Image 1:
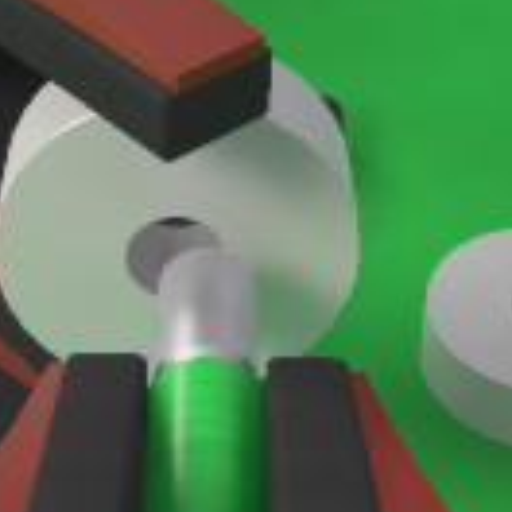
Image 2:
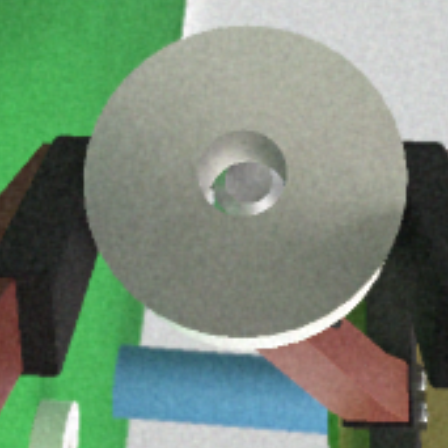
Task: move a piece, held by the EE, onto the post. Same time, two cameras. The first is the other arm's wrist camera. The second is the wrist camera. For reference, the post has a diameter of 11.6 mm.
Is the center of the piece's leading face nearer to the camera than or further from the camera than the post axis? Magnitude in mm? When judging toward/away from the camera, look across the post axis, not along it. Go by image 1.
Further, 0.1 mm
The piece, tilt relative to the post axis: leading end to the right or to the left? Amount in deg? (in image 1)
Right, 1°
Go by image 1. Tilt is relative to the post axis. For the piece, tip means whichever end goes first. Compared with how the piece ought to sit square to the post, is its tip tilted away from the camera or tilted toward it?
Toward it
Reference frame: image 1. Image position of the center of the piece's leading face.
(175, 258)
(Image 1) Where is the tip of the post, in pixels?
(208, 274)
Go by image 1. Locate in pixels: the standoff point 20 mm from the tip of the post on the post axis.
(210, 174)
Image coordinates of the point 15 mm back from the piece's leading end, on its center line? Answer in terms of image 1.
(177, 190)
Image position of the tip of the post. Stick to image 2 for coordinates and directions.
(248, 180)
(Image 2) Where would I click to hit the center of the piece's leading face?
(248, 200)
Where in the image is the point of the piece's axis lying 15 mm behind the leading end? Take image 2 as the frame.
(242, 173)
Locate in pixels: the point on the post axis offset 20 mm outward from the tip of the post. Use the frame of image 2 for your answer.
(249, 139)
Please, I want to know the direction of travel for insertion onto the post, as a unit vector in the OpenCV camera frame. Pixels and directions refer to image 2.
[0.04, 0.36, 0.93]
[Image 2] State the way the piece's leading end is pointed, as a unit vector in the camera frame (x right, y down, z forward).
[0.11, 0.34, 0.93]
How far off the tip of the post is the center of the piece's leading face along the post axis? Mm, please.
2.7 mm
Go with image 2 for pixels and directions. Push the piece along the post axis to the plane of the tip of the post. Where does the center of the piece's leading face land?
(248, 204)
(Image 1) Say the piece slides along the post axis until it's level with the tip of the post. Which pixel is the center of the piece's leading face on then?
(175, 273)
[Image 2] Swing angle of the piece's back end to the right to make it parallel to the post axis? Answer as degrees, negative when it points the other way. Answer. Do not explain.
+3
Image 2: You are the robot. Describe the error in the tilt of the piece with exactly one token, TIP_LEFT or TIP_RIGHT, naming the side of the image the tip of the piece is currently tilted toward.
TIP_RIGHT
